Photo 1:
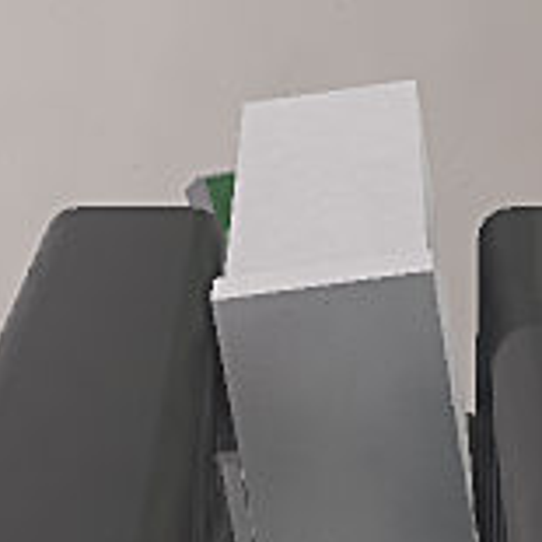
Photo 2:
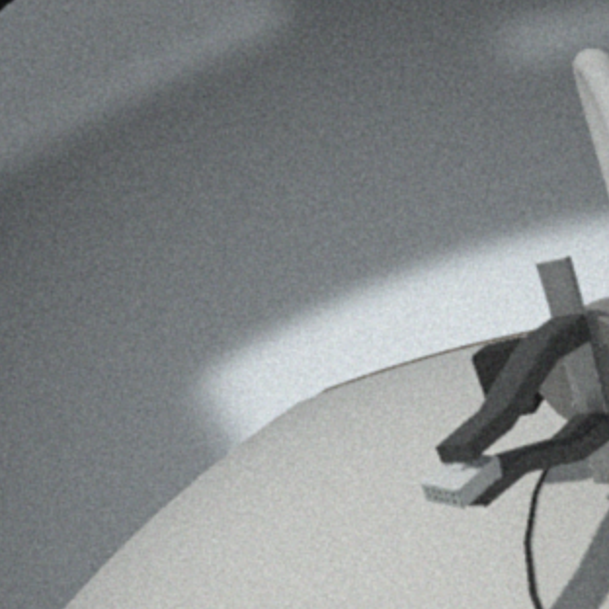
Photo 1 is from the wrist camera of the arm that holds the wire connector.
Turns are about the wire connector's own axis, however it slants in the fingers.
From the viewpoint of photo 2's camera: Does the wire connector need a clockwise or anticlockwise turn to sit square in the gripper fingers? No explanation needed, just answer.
Anticlockwise
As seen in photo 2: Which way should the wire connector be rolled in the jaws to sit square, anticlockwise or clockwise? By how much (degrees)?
9 degrees anticlockwise
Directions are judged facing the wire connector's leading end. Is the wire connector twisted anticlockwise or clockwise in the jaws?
Clockwise
